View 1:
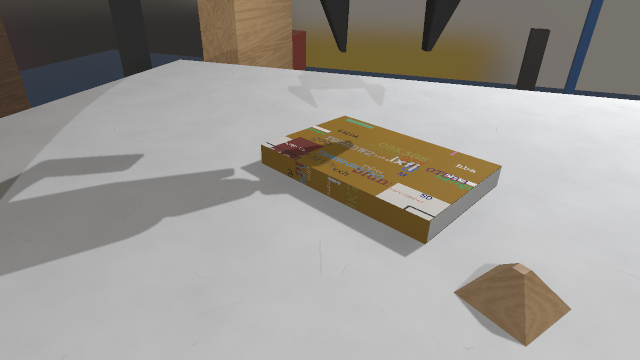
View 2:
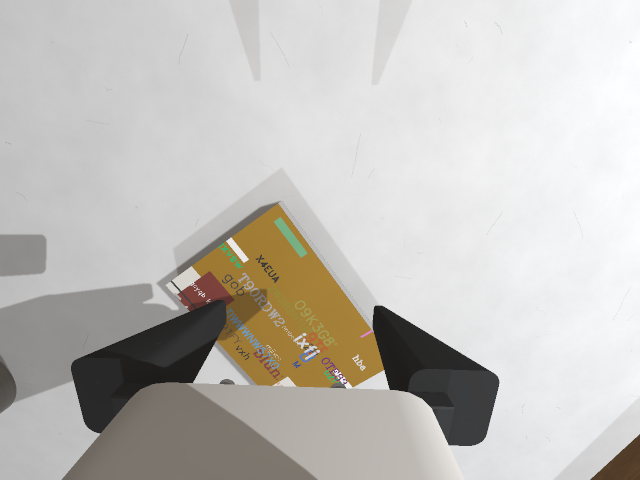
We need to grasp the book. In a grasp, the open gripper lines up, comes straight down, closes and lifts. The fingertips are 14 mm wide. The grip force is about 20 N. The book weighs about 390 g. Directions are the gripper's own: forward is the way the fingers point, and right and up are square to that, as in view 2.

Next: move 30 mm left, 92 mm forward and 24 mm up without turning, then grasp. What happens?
It slips out as the fingers close.

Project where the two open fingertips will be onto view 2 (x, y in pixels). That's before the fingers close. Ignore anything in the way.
[227, 230] and [320, 233]

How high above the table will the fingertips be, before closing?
12 mm
